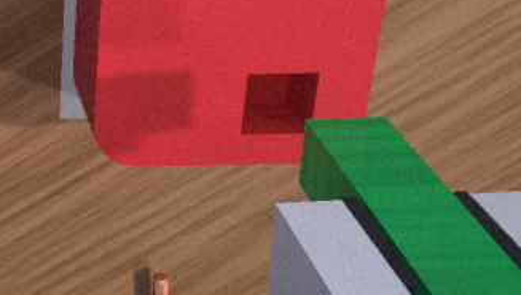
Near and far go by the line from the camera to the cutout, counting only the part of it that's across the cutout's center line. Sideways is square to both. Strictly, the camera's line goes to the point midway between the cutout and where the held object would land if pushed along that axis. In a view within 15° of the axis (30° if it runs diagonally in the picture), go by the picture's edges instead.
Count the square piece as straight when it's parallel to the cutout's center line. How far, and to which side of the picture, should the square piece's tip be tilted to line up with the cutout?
1.9° to the left

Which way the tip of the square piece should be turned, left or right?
It should be turned to the left.

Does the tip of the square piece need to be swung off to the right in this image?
No.

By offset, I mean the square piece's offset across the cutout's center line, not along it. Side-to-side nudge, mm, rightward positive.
-3.3 mm

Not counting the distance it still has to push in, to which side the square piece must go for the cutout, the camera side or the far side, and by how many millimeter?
To the far side, 3.3 mm.
